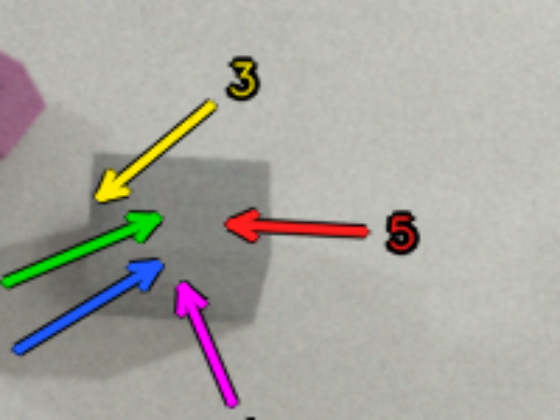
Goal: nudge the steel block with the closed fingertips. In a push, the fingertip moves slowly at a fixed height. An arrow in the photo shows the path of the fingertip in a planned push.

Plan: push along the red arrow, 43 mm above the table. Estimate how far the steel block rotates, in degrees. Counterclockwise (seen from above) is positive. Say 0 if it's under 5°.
0

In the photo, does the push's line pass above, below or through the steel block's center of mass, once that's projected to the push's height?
Through it

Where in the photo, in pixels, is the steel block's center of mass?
(174, 239)

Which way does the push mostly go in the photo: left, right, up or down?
left

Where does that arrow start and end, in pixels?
From (363, 231) to (231, 224)
